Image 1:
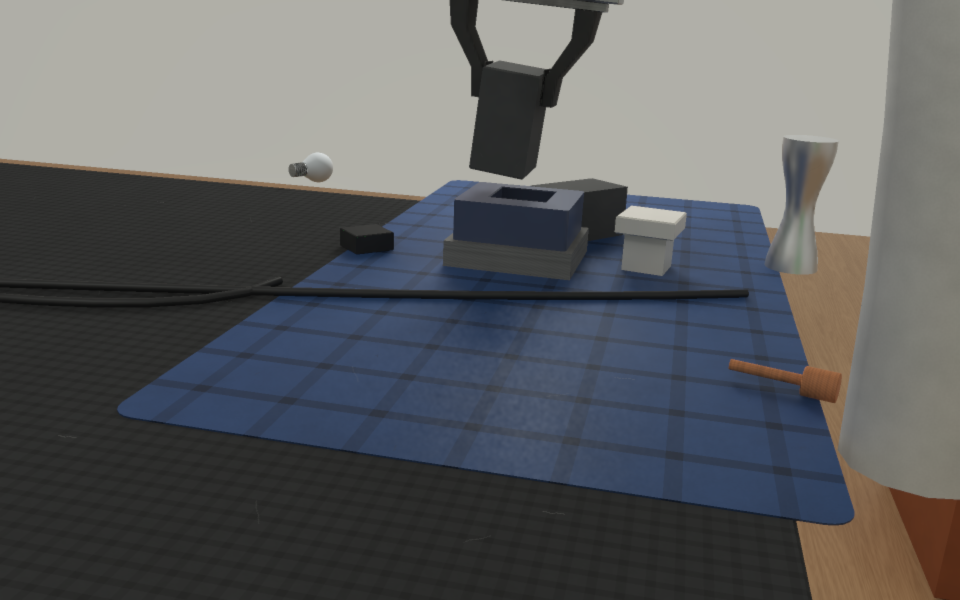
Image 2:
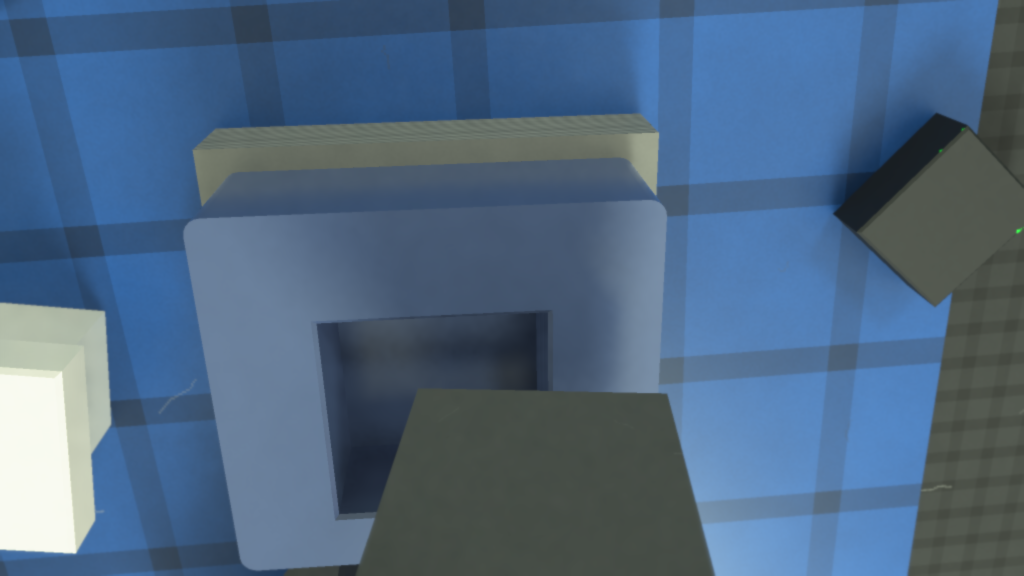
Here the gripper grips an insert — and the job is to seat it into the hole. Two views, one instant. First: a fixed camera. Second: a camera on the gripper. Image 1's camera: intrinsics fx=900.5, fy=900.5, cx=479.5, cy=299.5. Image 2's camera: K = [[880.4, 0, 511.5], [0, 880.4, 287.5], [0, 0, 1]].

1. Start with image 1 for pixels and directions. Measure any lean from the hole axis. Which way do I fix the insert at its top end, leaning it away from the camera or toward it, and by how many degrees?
Away from the camera, 4.7°

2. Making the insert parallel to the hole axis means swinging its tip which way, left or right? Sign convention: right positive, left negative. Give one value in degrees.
5.7

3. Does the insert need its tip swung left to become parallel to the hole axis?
No

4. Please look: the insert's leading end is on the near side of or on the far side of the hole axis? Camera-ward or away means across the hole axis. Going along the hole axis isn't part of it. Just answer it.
Far side

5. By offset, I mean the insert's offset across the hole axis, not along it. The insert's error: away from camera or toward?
Away from the camera.

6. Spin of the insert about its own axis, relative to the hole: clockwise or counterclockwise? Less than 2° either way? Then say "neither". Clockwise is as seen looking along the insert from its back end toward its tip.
neither

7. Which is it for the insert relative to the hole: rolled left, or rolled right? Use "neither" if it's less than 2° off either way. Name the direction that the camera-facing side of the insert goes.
neither

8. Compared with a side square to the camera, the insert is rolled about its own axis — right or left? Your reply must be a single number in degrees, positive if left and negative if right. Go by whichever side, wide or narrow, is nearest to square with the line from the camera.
12.7
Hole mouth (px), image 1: [523, 194]
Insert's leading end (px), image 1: [503, 168]
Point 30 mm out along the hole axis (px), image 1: [525, 153]
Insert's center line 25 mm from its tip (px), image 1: [508, 135]
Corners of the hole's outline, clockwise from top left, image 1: [488, 196], [502, 186], [555, 191], [545, 202]
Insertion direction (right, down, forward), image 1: [-0.04, 0.95, 0.31]
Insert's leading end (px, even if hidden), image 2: [540, 494]
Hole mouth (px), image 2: [439, 419]
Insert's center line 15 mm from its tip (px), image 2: [539, 546]
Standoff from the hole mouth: 16.6 mm
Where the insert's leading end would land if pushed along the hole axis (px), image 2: [532, 442]
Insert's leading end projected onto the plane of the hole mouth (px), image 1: [501, 190]
